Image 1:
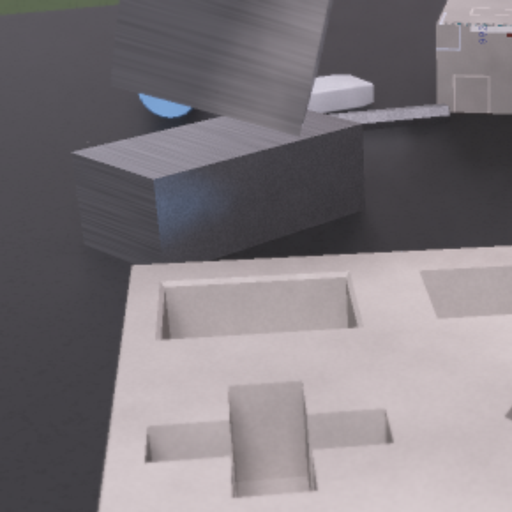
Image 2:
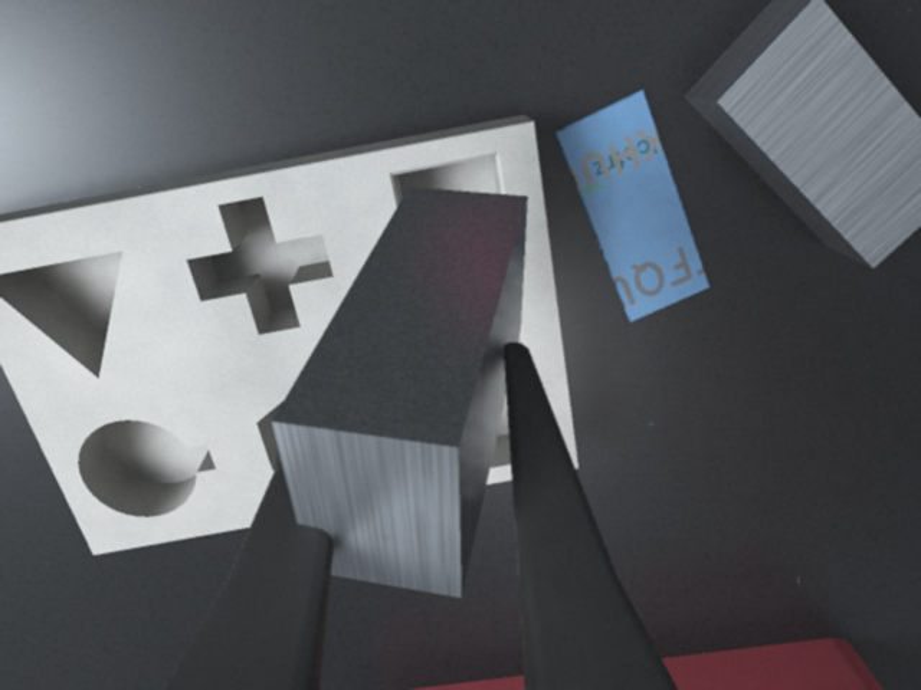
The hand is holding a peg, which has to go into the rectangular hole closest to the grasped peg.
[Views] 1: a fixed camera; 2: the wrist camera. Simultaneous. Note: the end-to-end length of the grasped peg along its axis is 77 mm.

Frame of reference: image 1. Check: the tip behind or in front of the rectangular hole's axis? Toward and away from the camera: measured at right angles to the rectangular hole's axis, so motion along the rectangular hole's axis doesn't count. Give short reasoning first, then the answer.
Image 1: tip at (219, 78), rectangular hole at (258, 303)
Image 2: tip at (468, 261), rectangular hole at (456, 231)
Let g be the gap along the axis, d the offset away from image 1's camera, and s the offset to the right in image 1
s ≈ -4.3 mm
In image 1 it looks 45.4 mm out along the axis: 0.93 g + 0.38 d = 45.4
In image 2 it looks 1.3 mm across the axis (right is positive): 1.0 d - 0.01 s = 1.3
Solving: g = 48.3 mm, d = 1.3 mm
Final answer: behind
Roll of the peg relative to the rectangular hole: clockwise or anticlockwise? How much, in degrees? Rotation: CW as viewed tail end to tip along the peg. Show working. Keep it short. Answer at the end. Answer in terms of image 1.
Across its tip, its midline runs from (126, 52) to (308, 102)
Matched to the rectangular hole, that would run from (124, 60) to (309, 94)
So it's rolled about 10° clockwise
Final answer: clockwise, 10°
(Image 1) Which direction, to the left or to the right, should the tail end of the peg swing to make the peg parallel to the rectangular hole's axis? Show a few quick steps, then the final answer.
Tip at (219, 78)
10 mm back along its center line: (226, 33)
If it were straight, that would be at (214, 27)
The difference has a component of 11.2 px to the right
At about 5.21 px/mm, that's 11.2 / 5.21 = 2.1 mm
Its tail end leans asin(2.1 / 10) = 12° that way, so its tip points to the left
Final answer: left
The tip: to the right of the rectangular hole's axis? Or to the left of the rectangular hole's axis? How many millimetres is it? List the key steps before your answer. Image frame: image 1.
Tip at (219, 78), rectangular hole at (258, 303)
Gap along the axis ≈ 48.5 mm
Pushed straight in, it lands at (237, 302)
Its miss has a component of 20.4 px to the left
Scale that way ≈ 4.7 px/mm
Offset = 20.4 / 4.7 = 4.3 mm
Final answer: left, 4.3 mm
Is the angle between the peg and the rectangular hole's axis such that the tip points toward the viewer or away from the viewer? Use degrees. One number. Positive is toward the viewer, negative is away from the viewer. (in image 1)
-17
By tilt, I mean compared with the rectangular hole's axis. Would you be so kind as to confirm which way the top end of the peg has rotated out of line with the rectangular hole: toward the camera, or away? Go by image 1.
Toward
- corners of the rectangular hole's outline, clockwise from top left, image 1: (164, 282), (345, 273), (358, 325), (160, 338)
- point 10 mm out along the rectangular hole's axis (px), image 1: (255, 260)
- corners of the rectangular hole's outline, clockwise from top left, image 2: (393, 175), (496, 156), (515, 284), (420, 301)
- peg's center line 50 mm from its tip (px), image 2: (416, 401)
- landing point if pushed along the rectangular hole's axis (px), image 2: (458, 217)
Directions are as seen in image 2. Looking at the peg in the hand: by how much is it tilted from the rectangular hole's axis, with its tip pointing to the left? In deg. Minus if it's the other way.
-14
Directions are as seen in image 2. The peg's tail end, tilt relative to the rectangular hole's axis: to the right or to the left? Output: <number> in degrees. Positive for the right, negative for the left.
-14
